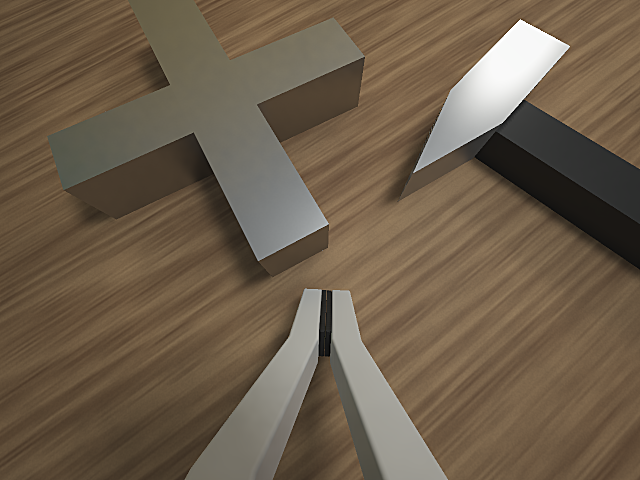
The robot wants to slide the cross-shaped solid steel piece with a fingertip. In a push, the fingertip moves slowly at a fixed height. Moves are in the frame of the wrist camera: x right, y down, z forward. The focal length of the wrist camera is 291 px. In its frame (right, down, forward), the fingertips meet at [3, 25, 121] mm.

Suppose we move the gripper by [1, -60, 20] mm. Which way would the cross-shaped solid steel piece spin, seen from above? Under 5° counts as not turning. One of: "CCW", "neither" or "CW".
CCW

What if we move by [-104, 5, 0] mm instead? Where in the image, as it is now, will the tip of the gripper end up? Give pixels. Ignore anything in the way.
[75, 313]

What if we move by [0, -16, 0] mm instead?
[325, 263]

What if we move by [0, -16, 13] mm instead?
[325, 260]
